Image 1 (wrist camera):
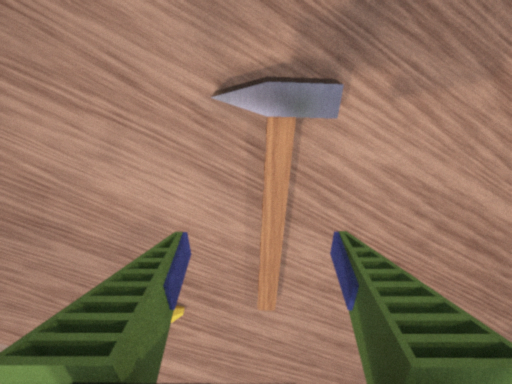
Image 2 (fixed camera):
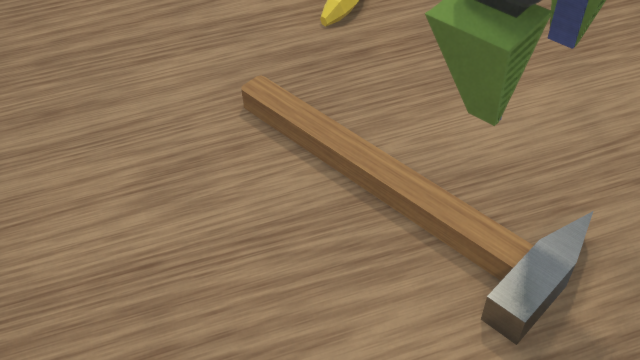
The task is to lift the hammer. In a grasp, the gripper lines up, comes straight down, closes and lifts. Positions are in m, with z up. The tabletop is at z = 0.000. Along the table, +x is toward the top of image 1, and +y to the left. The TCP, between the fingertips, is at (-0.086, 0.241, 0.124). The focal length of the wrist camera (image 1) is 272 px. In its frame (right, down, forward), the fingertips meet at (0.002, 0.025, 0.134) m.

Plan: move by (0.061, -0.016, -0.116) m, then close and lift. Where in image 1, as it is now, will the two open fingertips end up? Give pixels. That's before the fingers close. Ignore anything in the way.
(234, 75) and (329, 74)

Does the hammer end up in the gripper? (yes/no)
no
